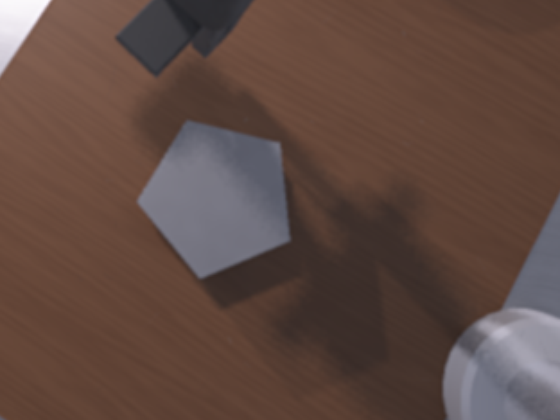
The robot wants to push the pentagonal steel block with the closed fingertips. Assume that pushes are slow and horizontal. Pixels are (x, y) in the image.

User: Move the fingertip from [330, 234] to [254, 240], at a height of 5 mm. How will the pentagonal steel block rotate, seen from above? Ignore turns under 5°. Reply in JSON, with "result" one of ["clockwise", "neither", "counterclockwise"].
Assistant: {"result": "clockwise"}
